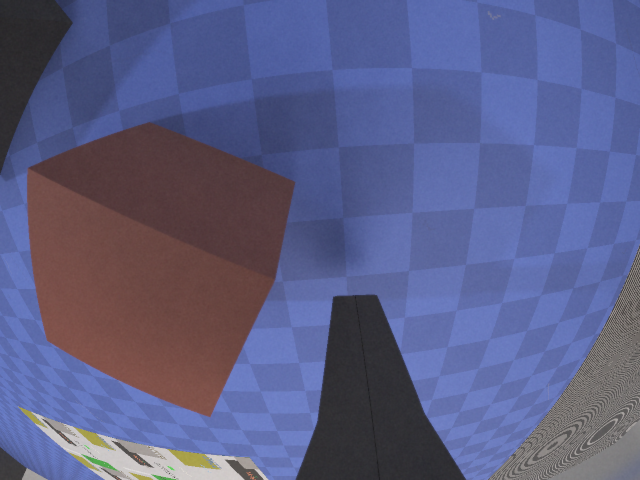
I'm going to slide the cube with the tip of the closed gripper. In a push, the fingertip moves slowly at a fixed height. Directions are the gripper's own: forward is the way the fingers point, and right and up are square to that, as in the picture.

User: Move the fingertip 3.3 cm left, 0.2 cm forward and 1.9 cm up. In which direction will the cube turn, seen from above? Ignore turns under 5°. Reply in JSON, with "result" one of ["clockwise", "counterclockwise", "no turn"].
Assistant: {"result": "no turn"}

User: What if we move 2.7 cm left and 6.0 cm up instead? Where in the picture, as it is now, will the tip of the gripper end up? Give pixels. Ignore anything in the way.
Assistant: [239, 106]
